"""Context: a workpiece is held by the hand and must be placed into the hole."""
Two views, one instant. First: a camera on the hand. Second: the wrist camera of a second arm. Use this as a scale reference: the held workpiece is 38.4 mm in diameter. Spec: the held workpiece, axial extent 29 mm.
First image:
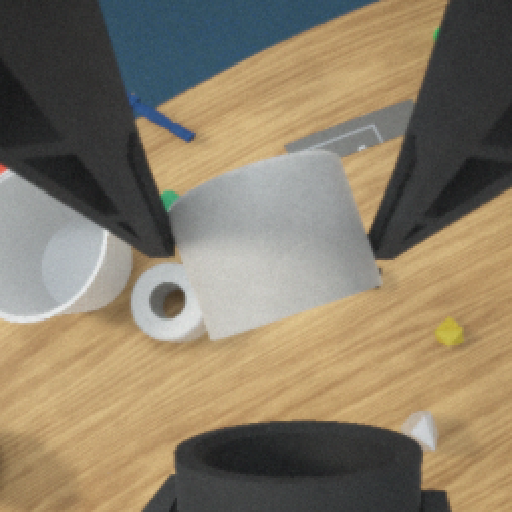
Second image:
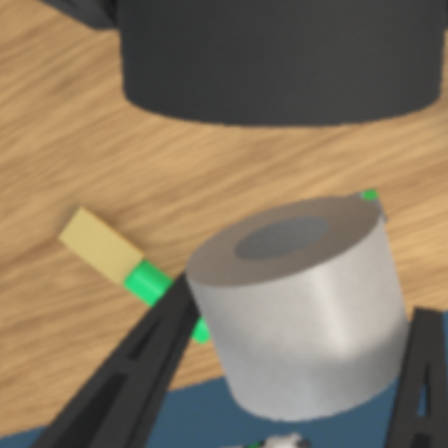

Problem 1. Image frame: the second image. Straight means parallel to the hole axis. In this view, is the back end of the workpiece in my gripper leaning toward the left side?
No
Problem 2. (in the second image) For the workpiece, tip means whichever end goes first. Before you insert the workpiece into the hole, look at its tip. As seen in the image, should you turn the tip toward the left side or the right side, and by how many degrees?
The right side, 16.8 degrees
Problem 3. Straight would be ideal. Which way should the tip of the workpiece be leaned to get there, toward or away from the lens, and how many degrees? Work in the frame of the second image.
Toward the lens, 4.5°
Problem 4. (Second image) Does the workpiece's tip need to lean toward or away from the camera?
It needs to lean toward the camera.
